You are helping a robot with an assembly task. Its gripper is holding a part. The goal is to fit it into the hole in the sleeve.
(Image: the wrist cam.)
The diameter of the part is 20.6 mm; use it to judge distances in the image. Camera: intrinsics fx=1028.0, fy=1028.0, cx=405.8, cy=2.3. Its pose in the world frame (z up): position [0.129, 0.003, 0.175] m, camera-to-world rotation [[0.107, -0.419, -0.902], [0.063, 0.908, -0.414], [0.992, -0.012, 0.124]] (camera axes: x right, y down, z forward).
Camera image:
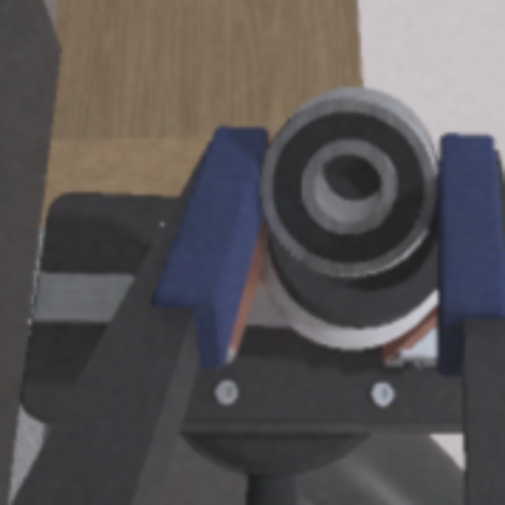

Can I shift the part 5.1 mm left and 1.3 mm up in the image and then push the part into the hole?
Not yet. That move goes the wrong way. Swing the part's rear end 9° right and 27° up in the image, pivoting on its leading end. Shift the part 5.1 mm right and 1.3 mm up in the image. Then guide it straight in.
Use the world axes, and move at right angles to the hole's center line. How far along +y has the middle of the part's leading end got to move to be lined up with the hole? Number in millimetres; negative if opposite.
-1.0
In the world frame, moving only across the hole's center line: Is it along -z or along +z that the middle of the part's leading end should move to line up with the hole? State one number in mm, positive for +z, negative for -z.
+5.2
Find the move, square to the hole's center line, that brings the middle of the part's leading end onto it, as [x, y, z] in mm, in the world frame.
[-0.2, -1.0, 5.2]
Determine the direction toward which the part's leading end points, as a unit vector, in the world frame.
[-0.88, -0.45, 0.15]
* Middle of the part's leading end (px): (354, 169)
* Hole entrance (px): (367, 218)
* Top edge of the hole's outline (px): (368, 151)
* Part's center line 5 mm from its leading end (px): (351, 178)
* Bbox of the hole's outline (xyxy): [298, 151, 435, 289]
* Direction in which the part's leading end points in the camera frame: [0.02, -0.04, 1.00]
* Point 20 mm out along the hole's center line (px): (384, 184)
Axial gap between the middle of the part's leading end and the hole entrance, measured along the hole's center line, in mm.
Unclear when looking along the axis: about 29 to 46 mm. A look from the side would settle it.
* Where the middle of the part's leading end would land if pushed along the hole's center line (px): (333, 226)
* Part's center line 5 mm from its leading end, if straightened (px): (359, 158)
